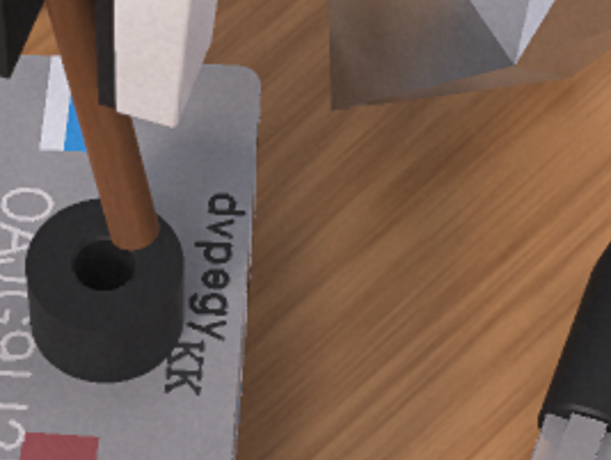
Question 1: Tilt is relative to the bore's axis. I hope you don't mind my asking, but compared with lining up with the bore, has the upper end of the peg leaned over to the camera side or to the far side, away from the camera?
Far side
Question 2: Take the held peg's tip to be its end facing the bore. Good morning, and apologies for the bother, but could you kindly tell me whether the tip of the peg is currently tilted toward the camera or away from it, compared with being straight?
Toward
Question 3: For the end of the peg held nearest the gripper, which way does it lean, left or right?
left
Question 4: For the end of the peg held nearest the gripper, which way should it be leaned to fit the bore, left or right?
right
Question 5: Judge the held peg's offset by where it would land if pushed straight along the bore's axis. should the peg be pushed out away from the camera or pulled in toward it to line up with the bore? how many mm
pushed out away from the camera, 1 mm
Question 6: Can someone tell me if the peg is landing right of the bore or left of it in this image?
It's landing right of it.
